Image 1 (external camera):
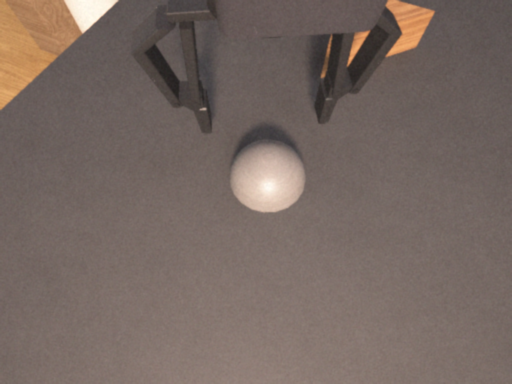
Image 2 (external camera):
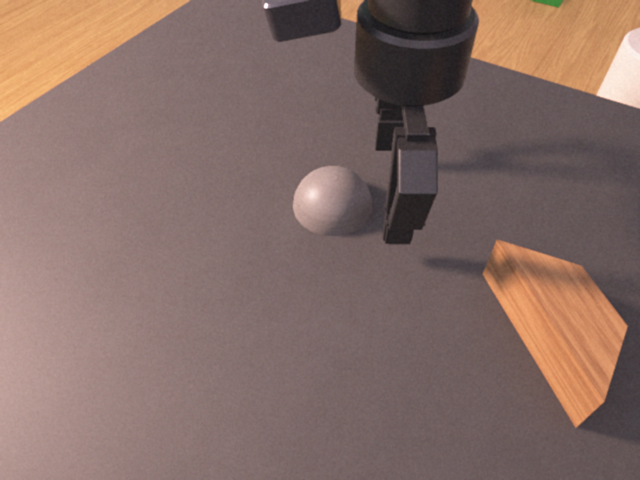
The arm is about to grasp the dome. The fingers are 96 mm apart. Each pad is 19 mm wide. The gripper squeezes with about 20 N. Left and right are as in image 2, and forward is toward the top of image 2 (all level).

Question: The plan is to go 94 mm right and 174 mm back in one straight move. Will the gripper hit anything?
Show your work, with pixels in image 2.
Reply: Path of the gripper's tip: (391, 190) to (568, 391)
Height above the table: 22 mm to 22 mm
After 135 mm, a finger hits the trapezoidal block at (489, 257).
Answer: Yes
